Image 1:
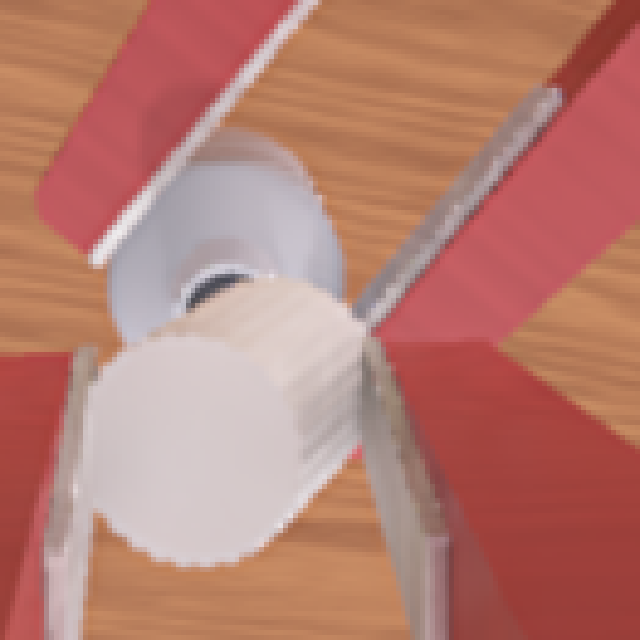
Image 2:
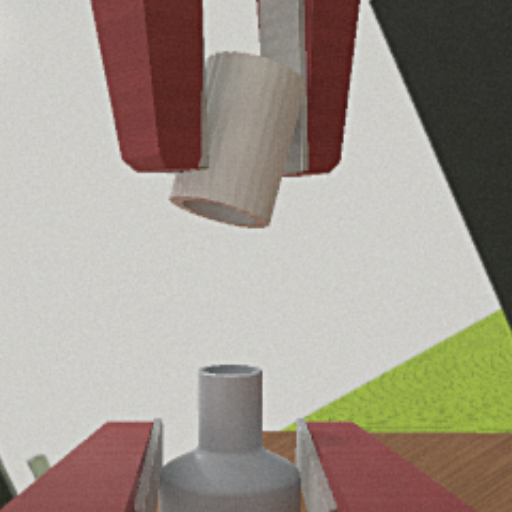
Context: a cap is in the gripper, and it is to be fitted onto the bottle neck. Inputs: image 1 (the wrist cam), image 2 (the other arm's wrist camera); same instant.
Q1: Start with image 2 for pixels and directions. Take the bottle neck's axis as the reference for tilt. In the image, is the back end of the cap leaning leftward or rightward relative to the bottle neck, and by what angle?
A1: Rightward, 15°
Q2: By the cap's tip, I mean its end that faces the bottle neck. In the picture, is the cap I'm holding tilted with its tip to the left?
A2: Yes
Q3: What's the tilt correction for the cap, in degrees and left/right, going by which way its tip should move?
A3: 15° right
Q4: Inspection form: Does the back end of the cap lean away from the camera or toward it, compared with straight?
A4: The back end leans 12° away from the camera.
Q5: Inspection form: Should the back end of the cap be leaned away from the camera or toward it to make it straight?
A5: The back end should be leaned 12° toward the camera.
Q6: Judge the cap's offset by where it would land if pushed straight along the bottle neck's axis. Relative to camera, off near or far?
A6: Near
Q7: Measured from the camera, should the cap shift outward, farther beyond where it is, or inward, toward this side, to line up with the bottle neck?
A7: Outward
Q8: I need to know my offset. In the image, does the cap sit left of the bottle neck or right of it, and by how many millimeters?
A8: Left of it, 1.8 mm
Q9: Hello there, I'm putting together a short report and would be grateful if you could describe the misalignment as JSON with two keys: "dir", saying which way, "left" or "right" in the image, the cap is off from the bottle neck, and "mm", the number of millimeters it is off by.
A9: {"dir": "left", "mm": 1.8}
